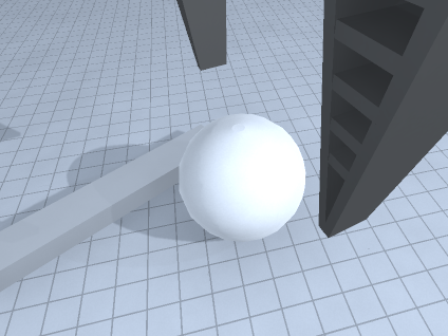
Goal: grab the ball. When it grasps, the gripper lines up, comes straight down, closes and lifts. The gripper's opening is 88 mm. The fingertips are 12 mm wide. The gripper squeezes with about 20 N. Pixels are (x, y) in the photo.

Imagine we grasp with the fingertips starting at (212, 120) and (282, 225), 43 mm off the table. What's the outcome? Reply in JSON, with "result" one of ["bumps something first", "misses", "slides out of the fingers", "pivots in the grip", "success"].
{"result": "success"}
